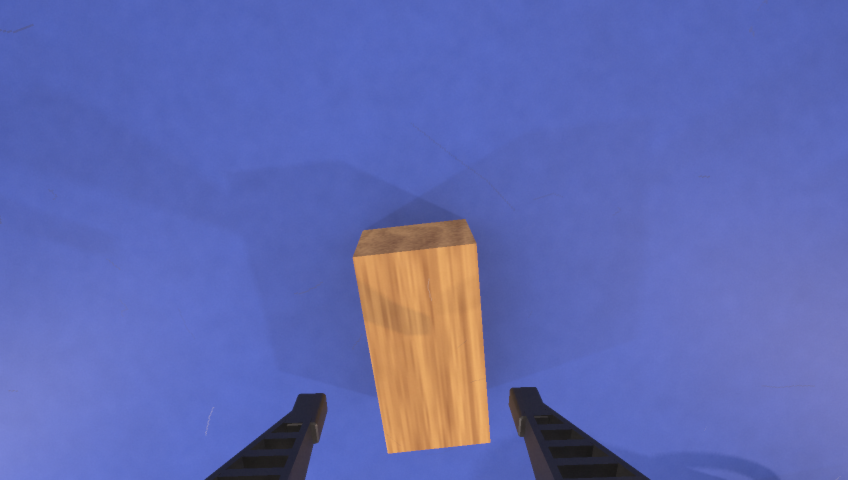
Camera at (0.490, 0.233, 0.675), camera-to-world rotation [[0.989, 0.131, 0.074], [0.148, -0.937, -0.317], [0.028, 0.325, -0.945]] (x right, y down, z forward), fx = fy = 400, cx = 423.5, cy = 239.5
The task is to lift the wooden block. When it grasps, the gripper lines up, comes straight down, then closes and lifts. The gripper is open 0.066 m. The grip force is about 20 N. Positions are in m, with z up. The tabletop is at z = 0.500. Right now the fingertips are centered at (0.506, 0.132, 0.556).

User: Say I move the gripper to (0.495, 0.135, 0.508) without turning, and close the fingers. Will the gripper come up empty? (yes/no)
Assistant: yes

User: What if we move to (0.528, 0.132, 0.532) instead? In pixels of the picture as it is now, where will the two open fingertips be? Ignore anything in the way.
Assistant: (389, 366) and (544, 362)

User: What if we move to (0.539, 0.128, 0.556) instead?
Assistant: (414, 420) and (591, 415)
